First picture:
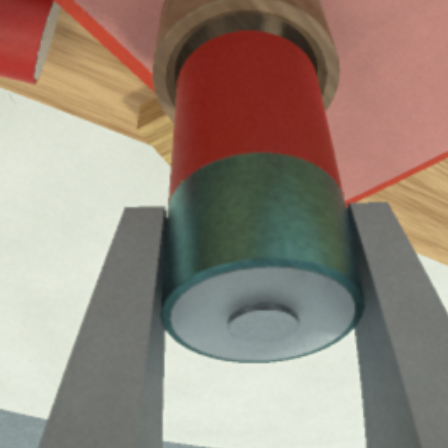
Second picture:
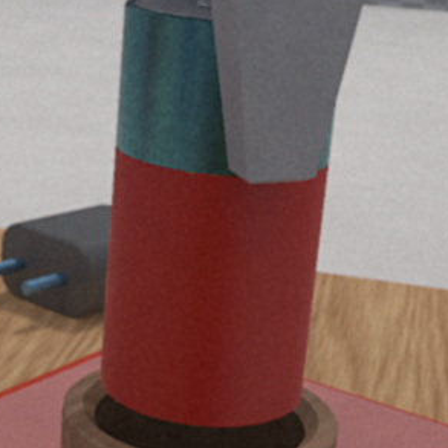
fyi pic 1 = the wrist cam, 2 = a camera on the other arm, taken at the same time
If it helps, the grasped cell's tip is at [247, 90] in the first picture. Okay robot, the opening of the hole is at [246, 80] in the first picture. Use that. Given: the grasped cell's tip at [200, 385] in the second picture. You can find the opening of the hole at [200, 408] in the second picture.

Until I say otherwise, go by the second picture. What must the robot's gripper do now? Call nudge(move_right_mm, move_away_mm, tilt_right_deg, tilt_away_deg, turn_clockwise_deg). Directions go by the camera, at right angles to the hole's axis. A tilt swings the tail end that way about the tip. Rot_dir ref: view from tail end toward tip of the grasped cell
nudge(0.3, 0.2, 0, 0, 0)
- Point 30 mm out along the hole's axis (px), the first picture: [253, 168]
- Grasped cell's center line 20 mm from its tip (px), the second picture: [210, 269]
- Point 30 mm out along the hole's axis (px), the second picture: [216, 234]
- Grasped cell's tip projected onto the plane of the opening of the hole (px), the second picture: [198, 409]
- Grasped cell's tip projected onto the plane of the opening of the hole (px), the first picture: [246, 79]
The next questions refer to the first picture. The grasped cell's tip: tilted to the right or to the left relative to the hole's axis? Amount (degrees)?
0.0°
